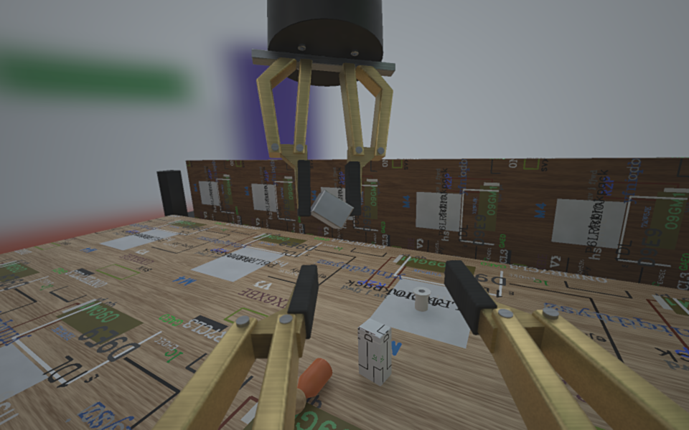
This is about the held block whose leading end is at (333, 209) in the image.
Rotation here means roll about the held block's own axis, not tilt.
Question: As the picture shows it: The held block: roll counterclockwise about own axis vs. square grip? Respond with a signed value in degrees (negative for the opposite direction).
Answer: -32
